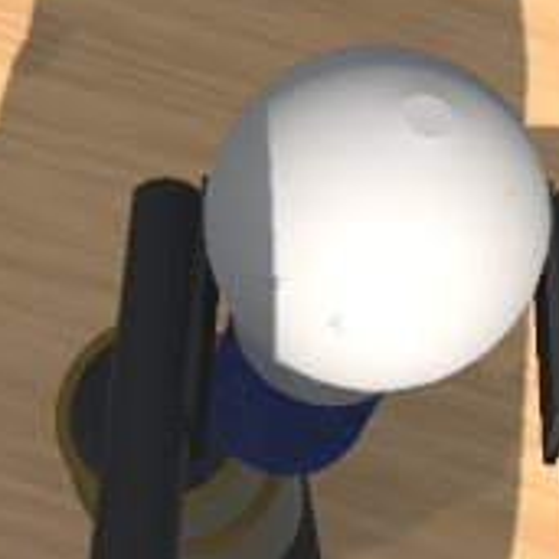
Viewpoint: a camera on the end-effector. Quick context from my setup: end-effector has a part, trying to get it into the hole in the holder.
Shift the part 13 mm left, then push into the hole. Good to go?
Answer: No. Tilt the part's tail end 16° left and 13° toward the bottom of the picture, pivoting on its leading end. Then make that move, and push it straight in.

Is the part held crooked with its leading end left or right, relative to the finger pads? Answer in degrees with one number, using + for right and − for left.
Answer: -15
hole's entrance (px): (156, 411)
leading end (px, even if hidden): (282, 403)
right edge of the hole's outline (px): (243, 411)
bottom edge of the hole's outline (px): (152, 499)
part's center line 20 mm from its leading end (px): (331, 307)
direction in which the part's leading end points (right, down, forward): [-0.27, 0.54, 0.80]
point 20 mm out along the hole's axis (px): (125, 361)
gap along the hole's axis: 4 mm
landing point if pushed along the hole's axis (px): (284, 412)
